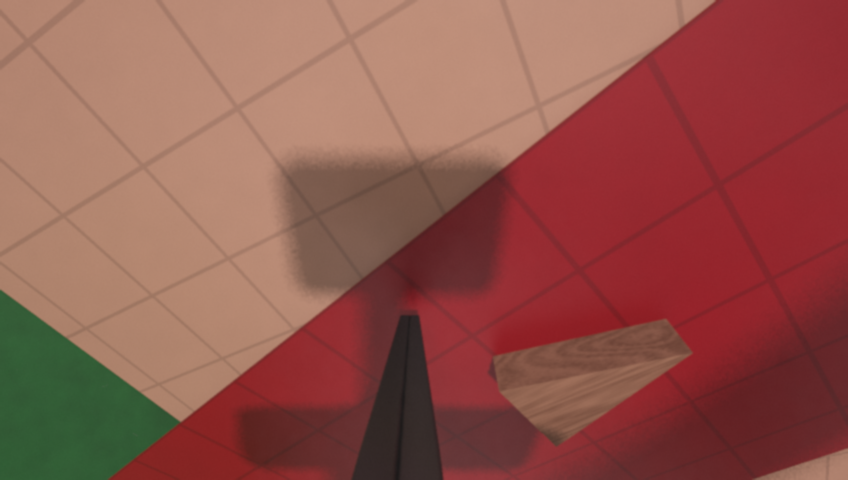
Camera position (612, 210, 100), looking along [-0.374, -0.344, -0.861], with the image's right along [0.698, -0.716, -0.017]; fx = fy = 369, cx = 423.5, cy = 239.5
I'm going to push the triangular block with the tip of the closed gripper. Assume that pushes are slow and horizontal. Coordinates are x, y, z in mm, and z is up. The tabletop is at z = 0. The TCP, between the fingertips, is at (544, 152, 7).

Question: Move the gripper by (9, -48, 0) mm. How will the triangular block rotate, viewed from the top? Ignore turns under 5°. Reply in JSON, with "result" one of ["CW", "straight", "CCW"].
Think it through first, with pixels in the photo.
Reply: The push goes from (410, 325) to (519, 380).
In the photo, it goes mostly right.
The center of mass is at (571, 381).
The push's line passes below the center of mass.
Pushing right, below the center of mass, turns it counterclockwise.
Answer: {"result": "CCW"}

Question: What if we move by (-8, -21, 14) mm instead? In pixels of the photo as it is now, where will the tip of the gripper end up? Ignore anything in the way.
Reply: (437, 400)

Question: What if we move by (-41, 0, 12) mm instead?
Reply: (329, 409)

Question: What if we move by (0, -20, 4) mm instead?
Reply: (452, 363)
